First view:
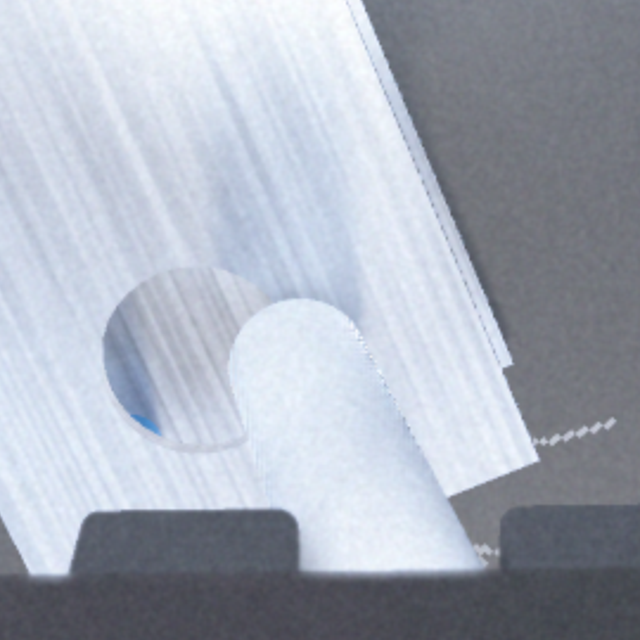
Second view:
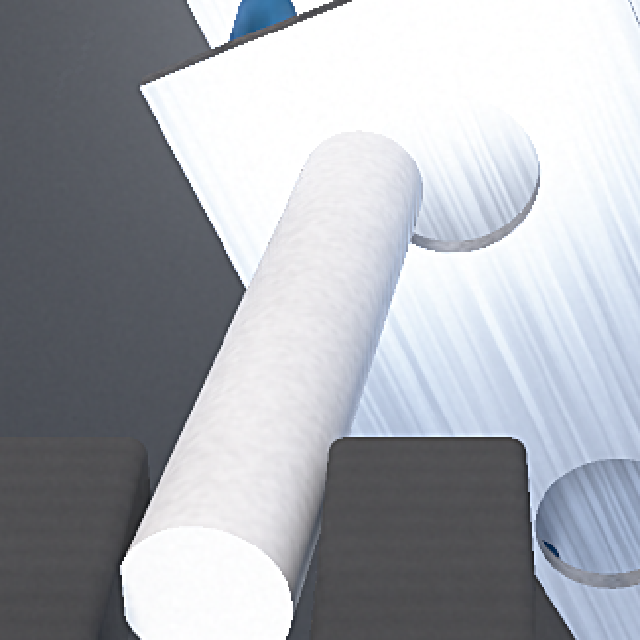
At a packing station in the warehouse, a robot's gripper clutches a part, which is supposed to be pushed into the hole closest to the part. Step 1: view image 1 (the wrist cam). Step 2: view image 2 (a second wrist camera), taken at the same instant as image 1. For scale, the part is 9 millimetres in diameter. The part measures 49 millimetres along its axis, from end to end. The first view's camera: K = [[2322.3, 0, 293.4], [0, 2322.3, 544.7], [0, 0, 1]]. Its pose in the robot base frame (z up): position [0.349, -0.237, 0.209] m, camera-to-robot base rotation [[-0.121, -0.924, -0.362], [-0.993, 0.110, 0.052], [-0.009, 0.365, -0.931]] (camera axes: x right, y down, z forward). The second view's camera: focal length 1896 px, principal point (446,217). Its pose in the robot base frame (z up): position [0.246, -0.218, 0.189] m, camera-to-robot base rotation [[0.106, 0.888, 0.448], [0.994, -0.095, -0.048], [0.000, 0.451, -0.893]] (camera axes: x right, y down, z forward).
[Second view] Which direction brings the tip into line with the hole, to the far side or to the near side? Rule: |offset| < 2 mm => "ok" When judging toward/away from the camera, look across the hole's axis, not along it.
ok
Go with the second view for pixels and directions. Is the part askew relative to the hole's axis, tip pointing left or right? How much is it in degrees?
Right, 7.3°
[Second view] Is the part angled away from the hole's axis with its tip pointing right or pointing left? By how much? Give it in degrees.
Right, 7.3°
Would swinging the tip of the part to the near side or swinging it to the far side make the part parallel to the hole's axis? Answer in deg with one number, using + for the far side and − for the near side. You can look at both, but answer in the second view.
+0.5
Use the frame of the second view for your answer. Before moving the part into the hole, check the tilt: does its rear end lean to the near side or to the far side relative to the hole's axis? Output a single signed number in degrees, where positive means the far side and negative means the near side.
+0.5
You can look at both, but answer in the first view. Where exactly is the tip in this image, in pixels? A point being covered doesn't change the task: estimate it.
(296,362)
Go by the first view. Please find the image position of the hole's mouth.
(197,361)
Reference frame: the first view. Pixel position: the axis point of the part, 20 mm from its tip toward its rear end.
(338,462)
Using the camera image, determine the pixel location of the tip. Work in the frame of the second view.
(364,181)
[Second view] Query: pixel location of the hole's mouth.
(453,176)
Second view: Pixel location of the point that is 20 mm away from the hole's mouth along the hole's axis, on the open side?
(454,311)
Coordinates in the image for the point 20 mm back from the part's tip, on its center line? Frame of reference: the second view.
(312,317)
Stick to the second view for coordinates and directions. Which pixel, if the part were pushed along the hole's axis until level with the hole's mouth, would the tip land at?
(364,177)
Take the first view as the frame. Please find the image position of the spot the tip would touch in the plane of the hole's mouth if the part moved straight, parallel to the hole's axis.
(296,359)
